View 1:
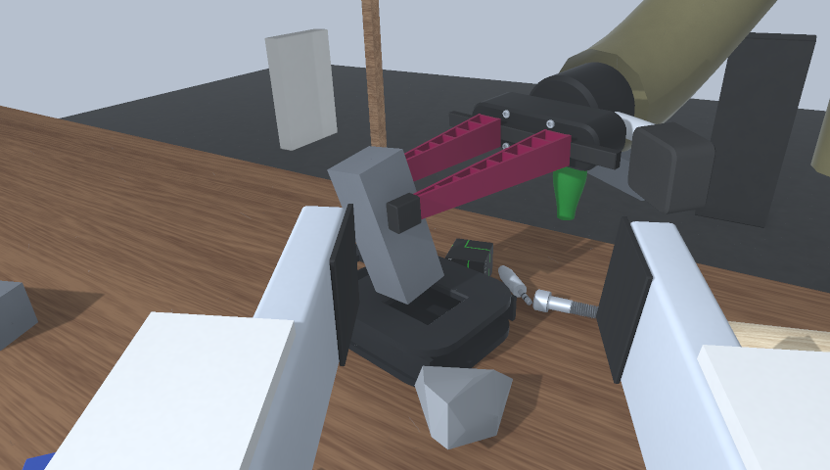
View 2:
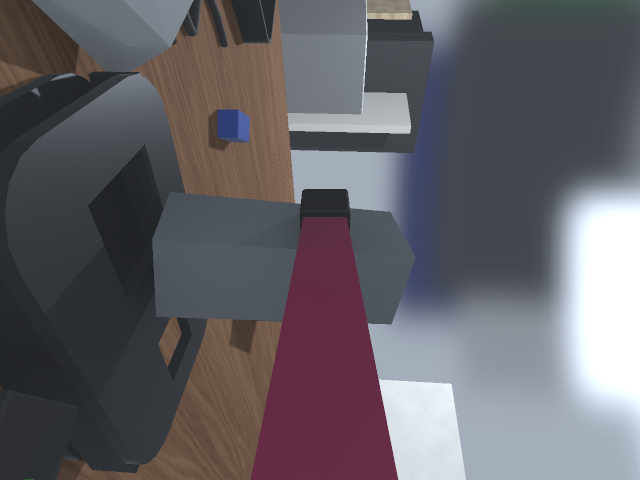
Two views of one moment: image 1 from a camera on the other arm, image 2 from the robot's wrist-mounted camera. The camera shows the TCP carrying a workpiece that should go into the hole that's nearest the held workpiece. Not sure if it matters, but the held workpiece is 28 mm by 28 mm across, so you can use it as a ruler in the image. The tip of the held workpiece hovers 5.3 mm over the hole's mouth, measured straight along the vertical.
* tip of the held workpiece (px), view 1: (409, 283)
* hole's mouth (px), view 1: (425, 299)
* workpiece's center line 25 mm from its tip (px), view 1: (395, 245)
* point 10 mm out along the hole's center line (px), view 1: (424, 283)
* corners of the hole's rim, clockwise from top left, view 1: (383, 301), (422, 277), (466, 297), (427, 323)
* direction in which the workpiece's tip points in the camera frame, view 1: [0.29, 0.85, 0.44]
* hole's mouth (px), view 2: (137, 221)
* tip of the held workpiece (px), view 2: (163, 252)
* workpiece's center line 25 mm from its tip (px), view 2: (244, 257)
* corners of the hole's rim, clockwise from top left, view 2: (144, 148), (168, 232), (129, 298), (91, 206)
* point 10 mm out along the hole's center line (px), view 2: (170, 223)
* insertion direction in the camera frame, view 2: [-1.00, -0.04, 0.06]
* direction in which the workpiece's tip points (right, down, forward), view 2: [-0.98, -0.07, -0.20]
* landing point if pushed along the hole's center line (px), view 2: (146, 251)
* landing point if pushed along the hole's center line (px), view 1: (410, 291)
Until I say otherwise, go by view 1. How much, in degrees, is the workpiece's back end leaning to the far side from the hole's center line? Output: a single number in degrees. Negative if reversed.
0
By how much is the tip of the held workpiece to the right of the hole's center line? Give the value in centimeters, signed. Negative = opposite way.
-0.81
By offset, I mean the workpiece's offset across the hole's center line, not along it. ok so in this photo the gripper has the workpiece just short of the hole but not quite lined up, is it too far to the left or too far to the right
too far to the left
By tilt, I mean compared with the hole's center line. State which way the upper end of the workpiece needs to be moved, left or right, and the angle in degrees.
Right, 15 degrees
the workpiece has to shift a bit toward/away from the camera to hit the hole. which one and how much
toward, 7.9 mm
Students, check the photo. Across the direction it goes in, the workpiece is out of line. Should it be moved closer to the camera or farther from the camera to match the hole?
Closer
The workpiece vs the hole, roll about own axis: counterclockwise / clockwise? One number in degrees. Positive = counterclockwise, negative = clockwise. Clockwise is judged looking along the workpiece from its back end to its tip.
-5
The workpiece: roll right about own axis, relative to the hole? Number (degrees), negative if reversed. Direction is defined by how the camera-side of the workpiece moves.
-5
